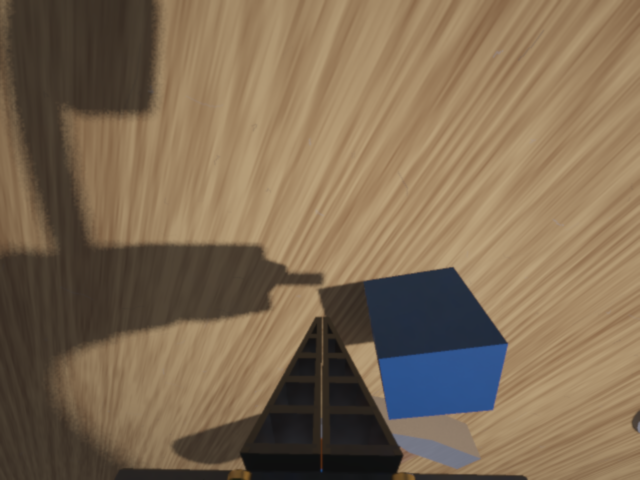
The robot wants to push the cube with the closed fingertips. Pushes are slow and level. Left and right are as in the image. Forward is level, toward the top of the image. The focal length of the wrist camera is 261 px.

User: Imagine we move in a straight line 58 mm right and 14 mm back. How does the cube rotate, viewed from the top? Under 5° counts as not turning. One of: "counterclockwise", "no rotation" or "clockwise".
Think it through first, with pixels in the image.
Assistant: The push goes from [322, 321] to [450, 345].
In the image, it goes mostly right.
The center of mass is at [422, 339]. Projected to the push's height, it's at [433, 367].
The push's line passes above the center of mass.
Pushing right, above the center of mass, turns it clockwise.
Answer: clockwise
